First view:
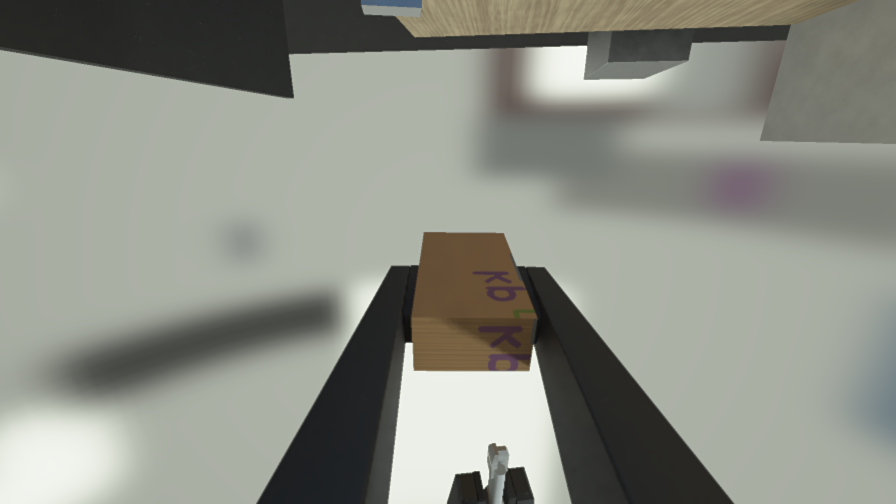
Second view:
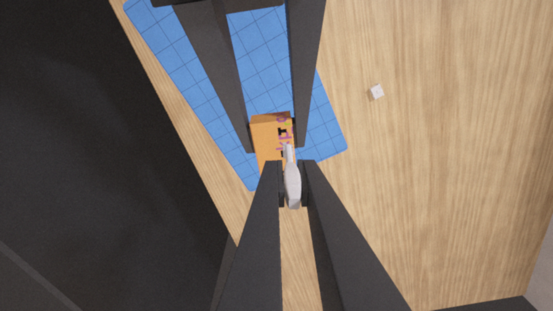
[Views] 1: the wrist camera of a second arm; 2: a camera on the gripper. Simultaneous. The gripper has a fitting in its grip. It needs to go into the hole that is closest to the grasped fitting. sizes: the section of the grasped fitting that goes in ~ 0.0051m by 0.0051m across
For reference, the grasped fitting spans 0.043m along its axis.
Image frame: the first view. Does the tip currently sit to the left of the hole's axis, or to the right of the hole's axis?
Right

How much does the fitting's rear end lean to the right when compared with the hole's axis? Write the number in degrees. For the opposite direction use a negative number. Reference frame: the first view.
0

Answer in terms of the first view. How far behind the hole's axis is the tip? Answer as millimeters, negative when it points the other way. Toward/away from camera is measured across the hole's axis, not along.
-5.0

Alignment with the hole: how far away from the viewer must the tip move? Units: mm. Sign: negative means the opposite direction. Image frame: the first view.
5.0
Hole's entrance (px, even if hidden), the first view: (496, 353)
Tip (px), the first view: (499, 448)
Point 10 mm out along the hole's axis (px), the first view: (493, 382)
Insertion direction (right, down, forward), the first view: [0.01, -0.90, -0.43]
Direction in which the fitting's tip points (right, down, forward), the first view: [0.02, -0.90, -0.43]
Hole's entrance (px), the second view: (282, 131)
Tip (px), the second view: (287, 145)
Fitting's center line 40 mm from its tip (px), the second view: (293, 199)
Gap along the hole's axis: 28.2 mm
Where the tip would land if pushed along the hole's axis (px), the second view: (284, 122)
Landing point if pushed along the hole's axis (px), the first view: (508, 369)

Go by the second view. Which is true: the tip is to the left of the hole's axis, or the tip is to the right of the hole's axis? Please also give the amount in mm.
Right, 2.2 mm

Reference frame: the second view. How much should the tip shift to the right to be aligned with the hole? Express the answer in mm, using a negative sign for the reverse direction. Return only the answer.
-2.2
